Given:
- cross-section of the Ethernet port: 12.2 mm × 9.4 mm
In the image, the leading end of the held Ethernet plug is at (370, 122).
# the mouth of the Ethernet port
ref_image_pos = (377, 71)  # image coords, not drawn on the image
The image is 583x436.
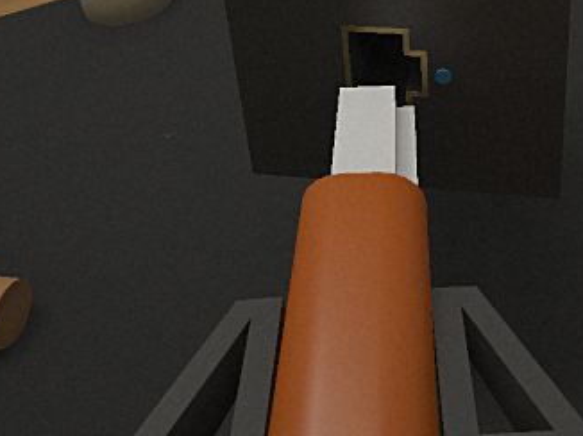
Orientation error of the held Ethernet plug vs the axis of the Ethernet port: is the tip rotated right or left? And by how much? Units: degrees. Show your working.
Tip at (370, 122)
30 mm back along its center line: (360, 376)
If it were straight, that would be at (308, 363)
The difference has a component of 54.0 px right
At about 11.9 px/mm, that's 54.0 / 11.9 = 4.5 mm
Its rear end leans asin(4.5 / 30) = 9° that way, so its tip points left
=> Left, 9°

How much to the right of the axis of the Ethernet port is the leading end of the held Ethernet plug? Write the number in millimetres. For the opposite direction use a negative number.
0.8

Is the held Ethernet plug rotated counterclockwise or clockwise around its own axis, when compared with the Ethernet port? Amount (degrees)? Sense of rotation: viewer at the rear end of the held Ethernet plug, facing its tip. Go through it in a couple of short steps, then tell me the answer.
Across its tip, its midline runs from (335, 123) to (406, 120)
Matched to the Ethernet port, that would run from (335, 123) to (406, 120)
So it's rolled about 0°
=> 0°

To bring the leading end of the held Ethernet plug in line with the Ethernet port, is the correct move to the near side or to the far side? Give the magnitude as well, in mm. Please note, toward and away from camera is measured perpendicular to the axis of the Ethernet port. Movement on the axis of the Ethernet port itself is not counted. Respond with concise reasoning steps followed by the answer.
Tip at (370, 122), Ethernet port at (377, 71)
Gap along the axis ≈ 6.2 mm
Pushed straight in, it lands at (378, 90)
Its miss has a component of 17.7 px to the far side
Scale that way ≈ 6.1 px/mm
Offset = 17.7 / 6.1 = 2.9 mm
=> Near side, 2.9 mm

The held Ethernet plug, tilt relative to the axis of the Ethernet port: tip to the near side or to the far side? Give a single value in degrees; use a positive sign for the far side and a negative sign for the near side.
0
